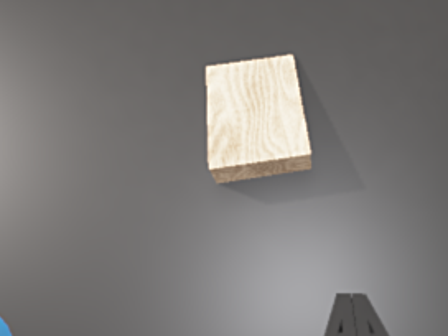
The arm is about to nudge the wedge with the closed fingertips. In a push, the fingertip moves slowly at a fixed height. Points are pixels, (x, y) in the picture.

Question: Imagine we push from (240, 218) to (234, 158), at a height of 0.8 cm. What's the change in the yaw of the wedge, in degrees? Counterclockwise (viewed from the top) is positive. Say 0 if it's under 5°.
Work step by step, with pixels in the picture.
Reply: In the picture, it goes mostly up.
The center of mass is at (257, 125).
The push's line passes left of the center of mass.
Pushing up, left of the center of mass, turns it clockwise.
Answer: -11
